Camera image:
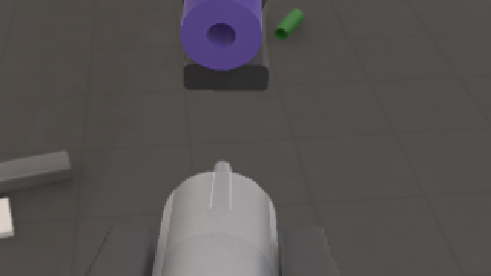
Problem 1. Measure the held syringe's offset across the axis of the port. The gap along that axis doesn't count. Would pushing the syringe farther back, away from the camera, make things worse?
Yes

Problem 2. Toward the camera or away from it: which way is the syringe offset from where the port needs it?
Away

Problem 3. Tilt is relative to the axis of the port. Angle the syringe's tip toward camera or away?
toward

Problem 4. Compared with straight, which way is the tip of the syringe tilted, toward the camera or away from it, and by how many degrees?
Away from the camera, 13°

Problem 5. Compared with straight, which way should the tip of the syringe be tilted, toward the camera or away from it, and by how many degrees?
Toward the camera, 13°

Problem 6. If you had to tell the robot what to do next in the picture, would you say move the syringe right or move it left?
I'd say move it left.
